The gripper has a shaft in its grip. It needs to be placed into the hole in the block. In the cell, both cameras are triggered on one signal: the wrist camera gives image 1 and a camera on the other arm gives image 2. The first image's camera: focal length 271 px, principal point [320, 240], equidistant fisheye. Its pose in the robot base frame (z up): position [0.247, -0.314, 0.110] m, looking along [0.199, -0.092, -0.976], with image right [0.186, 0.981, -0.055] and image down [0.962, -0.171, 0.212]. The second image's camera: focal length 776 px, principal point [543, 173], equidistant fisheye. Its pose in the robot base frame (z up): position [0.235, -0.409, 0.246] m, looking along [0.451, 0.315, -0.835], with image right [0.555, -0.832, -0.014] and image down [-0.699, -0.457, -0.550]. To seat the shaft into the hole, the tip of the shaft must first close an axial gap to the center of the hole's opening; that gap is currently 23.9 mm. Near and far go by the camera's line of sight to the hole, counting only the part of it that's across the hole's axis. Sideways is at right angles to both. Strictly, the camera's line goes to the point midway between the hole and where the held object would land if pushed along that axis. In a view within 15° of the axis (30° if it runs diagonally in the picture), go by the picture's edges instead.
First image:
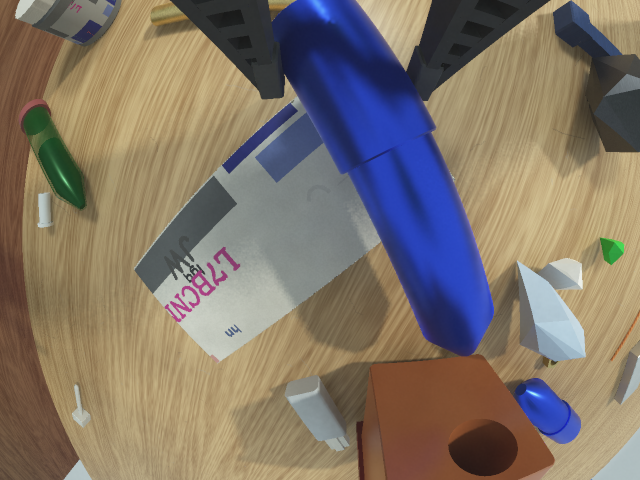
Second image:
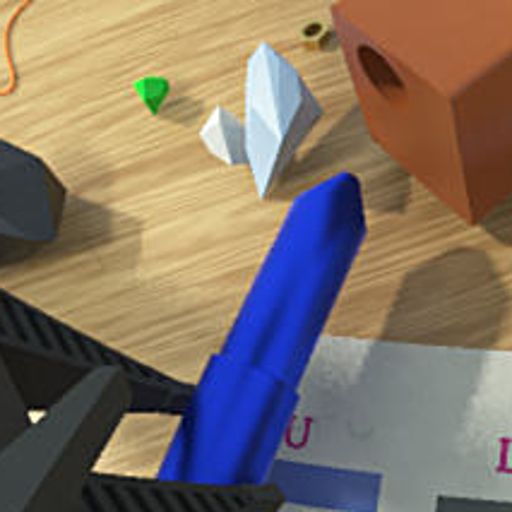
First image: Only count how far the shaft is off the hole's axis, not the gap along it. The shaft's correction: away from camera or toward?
Toward the camera.
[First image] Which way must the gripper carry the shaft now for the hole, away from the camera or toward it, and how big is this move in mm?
Toward the camera, 19.8 mm.
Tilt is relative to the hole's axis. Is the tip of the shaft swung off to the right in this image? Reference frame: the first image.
Yes.
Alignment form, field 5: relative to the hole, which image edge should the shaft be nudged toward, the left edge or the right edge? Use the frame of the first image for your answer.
Right edge
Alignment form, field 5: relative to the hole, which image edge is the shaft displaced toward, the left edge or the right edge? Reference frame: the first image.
Left edge
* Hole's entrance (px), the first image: [484, 445]
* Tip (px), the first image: [466, 349]
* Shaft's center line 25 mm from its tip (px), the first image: [450, 295]
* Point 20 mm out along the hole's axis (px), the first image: [505, 406]
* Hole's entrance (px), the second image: [383, 78]
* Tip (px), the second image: [350, 178]
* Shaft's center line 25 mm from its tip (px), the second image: [318, 241]
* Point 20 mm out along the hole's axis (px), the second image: [334, 115]
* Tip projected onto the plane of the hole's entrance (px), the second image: [403, 135]
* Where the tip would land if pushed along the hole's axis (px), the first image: [452, 395]
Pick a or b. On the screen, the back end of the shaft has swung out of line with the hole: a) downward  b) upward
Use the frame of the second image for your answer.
a
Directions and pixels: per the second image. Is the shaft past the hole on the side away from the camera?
Yes
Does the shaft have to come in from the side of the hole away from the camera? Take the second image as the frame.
Yes
